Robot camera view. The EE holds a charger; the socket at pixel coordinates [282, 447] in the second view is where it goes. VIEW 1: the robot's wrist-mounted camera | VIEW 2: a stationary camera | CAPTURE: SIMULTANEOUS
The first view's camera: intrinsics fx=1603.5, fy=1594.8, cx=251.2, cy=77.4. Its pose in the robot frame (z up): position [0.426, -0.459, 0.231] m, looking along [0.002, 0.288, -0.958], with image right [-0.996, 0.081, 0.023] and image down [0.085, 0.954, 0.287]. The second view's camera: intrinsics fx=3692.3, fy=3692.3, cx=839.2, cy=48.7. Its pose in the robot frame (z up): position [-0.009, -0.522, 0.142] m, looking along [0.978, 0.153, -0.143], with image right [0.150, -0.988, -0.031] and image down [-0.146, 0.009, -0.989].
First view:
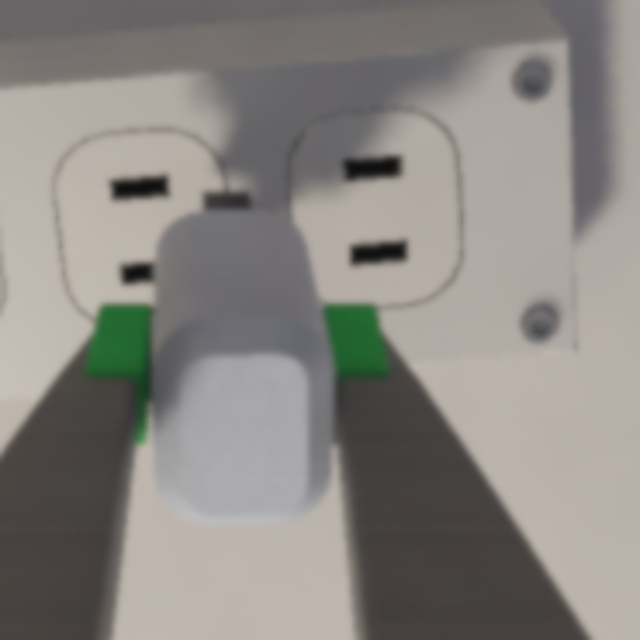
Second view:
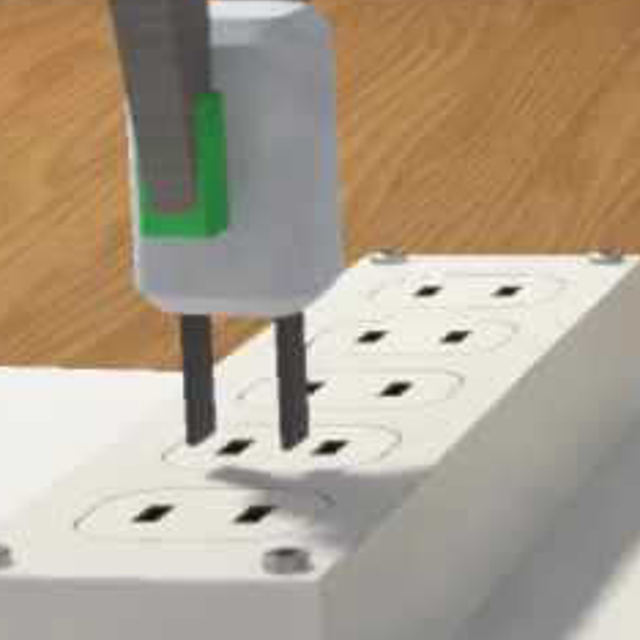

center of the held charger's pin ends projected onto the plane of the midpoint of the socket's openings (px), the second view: (249, 469)
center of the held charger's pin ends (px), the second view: (248, 442)
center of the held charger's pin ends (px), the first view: (226, 238)
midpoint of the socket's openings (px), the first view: (144, 230)
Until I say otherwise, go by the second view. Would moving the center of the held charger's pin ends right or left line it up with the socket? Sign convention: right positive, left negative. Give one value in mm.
4.3
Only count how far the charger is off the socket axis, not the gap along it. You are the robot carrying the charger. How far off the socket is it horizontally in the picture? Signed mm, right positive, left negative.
-4.3 mm
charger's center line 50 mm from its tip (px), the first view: (241, 409)
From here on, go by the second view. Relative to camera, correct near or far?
Far
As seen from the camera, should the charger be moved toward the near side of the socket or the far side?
far
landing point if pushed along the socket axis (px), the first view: (225, 229)
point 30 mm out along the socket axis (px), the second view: (270, 220)
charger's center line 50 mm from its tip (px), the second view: (229, 55)
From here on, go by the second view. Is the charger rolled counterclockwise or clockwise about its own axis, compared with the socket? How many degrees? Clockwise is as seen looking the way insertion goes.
clockwise, 5 degrees
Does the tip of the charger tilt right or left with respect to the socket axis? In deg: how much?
0 degrees
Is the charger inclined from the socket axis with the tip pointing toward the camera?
no
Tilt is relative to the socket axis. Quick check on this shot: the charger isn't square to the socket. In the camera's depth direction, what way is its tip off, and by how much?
Away from the camera, 2°
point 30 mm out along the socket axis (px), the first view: (134, 324)
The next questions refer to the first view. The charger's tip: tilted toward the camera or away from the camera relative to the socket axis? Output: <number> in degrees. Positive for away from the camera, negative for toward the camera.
1
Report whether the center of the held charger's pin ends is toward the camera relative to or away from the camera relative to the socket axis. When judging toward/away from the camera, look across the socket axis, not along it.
toward
